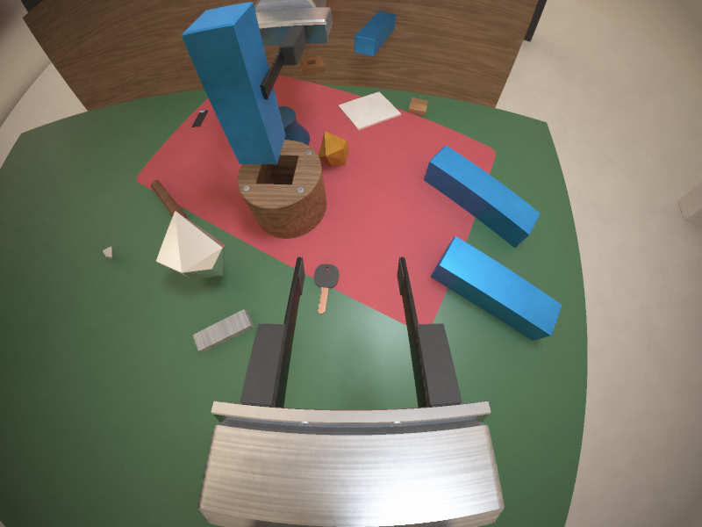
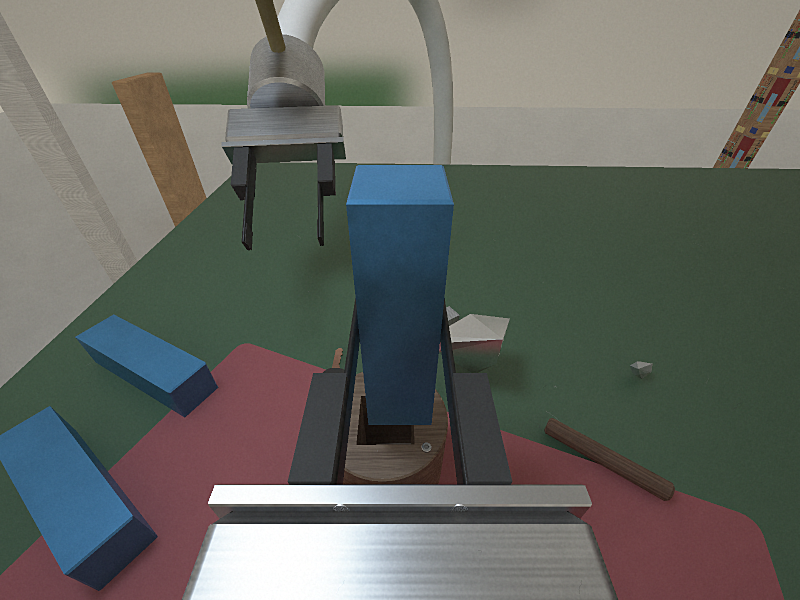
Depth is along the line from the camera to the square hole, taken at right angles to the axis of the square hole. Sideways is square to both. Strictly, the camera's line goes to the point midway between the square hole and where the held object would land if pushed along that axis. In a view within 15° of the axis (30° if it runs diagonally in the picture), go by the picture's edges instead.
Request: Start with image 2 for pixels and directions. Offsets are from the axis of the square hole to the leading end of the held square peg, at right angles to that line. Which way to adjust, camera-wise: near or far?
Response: Far.

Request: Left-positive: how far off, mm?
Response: -9.6 mm
